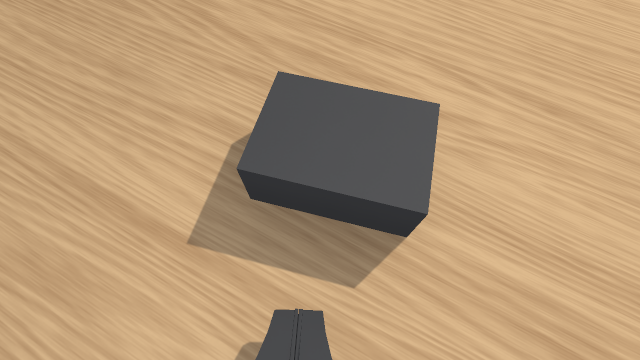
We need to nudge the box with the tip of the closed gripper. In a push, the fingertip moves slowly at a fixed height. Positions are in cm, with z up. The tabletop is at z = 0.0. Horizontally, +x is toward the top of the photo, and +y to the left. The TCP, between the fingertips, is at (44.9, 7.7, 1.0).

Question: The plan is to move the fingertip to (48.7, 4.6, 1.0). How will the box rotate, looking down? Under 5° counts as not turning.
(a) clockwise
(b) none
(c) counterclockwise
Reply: c
